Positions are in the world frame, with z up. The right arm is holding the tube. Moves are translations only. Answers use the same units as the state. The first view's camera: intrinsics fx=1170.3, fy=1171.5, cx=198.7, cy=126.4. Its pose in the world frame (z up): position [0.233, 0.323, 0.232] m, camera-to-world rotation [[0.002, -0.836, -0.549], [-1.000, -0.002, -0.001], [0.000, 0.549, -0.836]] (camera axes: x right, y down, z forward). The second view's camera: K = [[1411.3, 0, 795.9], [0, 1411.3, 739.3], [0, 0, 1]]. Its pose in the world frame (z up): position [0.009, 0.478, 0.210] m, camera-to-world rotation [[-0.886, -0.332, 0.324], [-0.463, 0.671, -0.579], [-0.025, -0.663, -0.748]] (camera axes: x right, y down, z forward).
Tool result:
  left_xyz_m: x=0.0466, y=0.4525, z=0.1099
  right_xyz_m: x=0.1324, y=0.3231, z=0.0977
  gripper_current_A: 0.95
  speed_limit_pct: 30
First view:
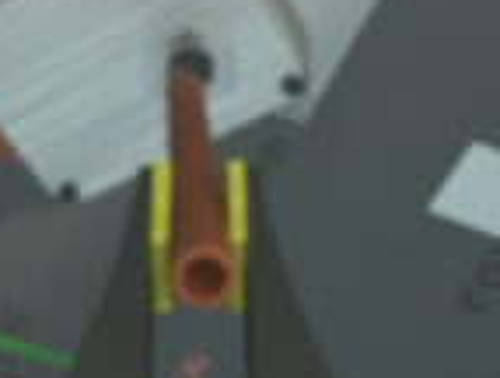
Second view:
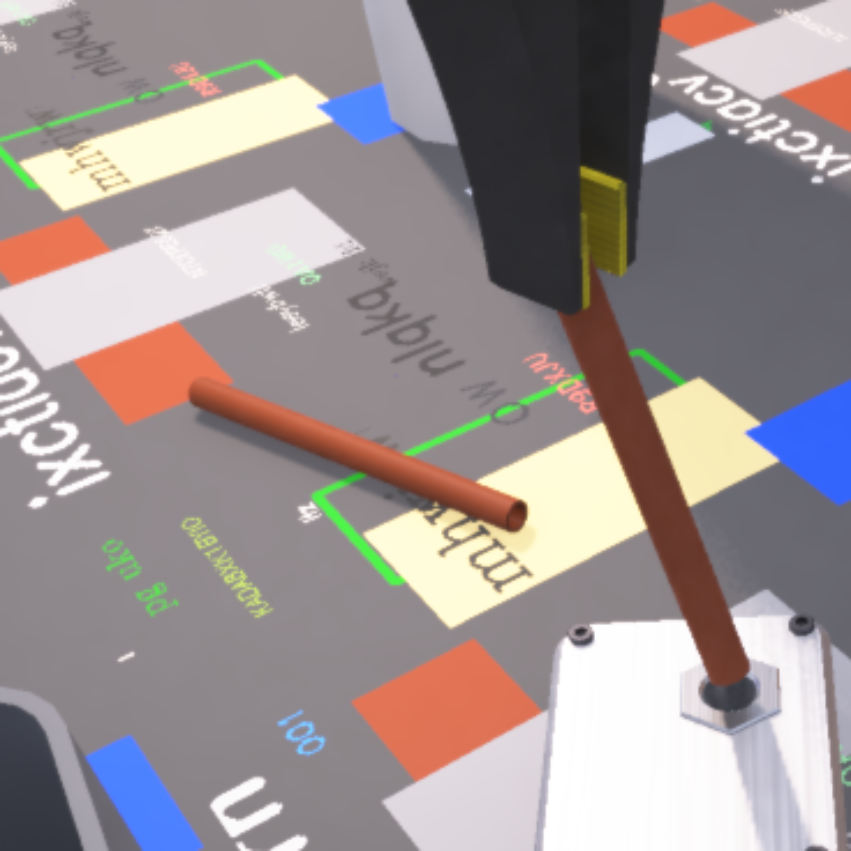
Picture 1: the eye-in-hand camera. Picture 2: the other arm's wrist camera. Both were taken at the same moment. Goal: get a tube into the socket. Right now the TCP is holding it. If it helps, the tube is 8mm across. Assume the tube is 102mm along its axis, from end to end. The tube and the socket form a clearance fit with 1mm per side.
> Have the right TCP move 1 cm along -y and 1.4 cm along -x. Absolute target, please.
x=0.1184, y=0.3131, z=0.0977

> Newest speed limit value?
30%

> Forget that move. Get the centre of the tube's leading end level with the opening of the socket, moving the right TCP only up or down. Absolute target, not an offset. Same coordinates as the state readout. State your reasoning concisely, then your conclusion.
Now at x=0.1324, y=0.3231, z=0.0977
Move by x=0.0000, y=0.0000, z=-0.0061
x: 0.1324 + 0.0000 = 0.1324
y: 0.3231 + 0.0000 = 0.3231
z: 0.0977 - 0.0061 = 0.0916
=> x=0.1324, y=0.3231, z=0.0916
